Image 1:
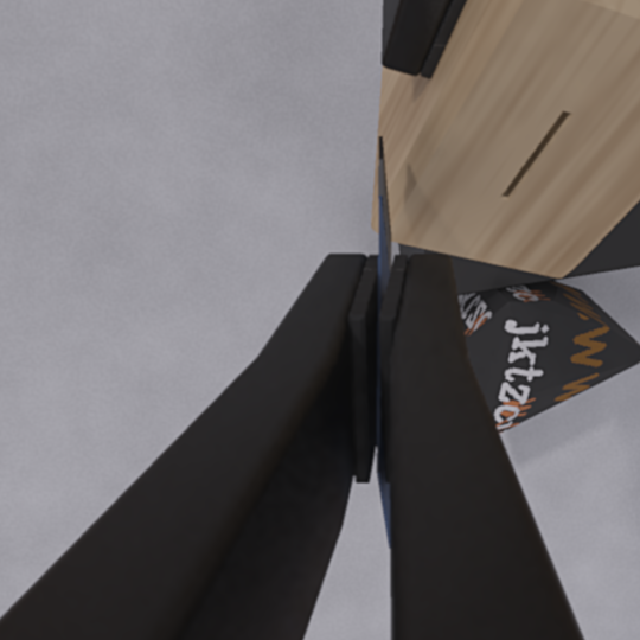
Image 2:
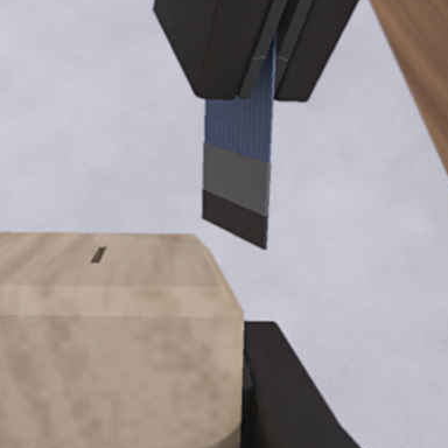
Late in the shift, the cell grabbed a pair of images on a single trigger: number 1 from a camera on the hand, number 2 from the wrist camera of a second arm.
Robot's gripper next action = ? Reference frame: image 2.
Tilt the held flat cable's back end 8° away from the camera, pivoting on its tip. Roll it 21° clockwise, as seen from its back end. Shift the held flat cable 16 mm left and 11 mm towards the camera. Then slide it straight in.
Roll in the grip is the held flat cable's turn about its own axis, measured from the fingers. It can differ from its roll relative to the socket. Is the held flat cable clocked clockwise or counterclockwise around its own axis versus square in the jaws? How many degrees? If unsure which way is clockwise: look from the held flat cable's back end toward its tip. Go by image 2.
0°
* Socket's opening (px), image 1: x=534, y=158
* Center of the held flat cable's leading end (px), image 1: x=385, y=187
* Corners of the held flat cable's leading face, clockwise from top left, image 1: x=378, y=137, x=382, y=137, x=391, y=231, x=387, y=231
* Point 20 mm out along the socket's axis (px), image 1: x=539, y=297
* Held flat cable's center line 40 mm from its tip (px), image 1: x=384, y=470
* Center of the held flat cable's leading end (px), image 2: x=232, y=233
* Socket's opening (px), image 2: x=98, y=252
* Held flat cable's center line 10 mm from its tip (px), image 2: x=234, y=151
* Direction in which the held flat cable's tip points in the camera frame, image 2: [0.00, 0.94, 0.35]
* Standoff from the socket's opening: 1 mm
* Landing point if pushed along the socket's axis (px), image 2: x=231, y=243
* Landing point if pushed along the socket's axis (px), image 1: x=385, y=178
